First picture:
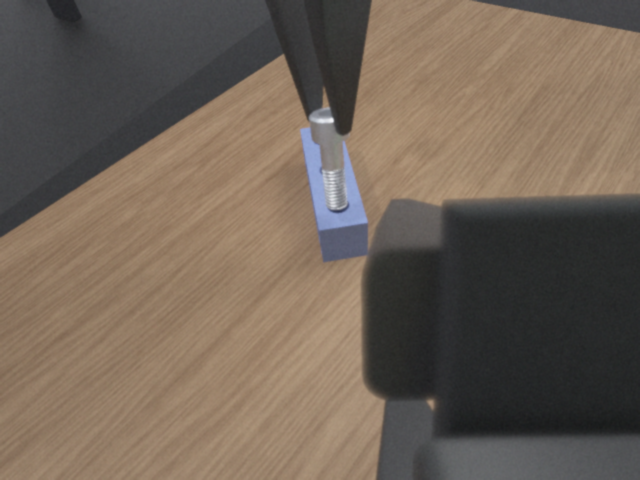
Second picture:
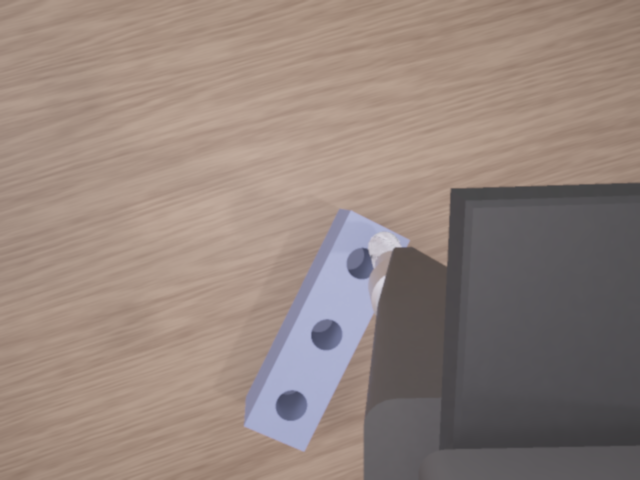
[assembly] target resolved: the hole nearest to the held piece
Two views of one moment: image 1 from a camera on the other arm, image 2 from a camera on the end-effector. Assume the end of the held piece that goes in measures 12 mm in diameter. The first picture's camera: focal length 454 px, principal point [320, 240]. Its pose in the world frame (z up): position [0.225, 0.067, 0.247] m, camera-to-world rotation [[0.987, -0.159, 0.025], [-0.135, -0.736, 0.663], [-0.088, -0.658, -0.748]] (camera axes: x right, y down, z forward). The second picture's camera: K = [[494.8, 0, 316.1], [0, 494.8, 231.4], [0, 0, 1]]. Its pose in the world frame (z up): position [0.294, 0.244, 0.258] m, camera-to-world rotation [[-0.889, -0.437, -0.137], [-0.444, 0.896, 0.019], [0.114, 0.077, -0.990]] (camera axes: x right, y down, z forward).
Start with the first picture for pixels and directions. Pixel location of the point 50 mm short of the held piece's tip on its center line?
[328, 113]
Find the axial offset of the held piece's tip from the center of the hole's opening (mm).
10.5 mm
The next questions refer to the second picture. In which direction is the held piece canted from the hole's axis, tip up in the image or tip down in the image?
up
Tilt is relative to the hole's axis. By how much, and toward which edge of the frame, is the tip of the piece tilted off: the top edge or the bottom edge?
12° toward the top edge
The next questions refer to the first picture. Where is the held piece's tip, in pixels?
[336, 204]
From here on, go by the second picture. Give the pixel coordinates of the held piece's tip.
[383, 245]
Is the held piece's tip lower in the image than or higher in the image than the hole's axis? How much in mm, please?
higher, 8.2 mm
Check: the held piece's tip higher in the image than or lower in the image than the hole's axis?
higher
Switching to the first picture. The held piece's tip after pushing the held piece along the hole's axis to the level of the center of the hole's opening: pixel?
[337, 218]
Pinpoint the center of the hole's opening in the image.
[338, 205]
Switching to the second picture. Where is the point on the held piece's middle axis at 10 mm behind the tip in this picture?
[387, 254]
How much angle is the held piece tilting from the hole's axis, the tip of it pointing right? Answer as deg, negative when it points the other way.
+7
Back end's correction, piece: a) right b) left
a
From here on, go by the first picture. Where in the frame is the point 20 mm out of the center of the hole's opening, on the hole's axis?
[335, 178]
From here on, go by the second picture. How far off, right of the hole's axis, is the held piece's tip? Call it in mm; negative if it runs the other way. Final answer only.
+6.1
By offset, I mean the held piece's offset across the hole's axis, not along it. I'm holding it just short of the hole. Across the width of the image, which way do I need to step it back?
To the left.
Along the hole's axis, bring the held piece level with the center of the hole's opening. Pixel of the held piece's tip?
[377, 243]
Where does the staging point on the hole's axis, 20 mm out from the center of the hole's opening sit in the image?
[373, 271]
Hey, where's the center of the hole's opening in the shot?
[362, 263]
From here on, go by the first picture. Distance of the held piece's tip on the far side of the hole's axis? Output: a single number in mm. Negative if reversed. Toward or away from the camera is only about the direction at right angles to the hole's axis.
-10.2
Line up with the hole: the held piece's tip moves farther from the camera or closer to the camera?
farther
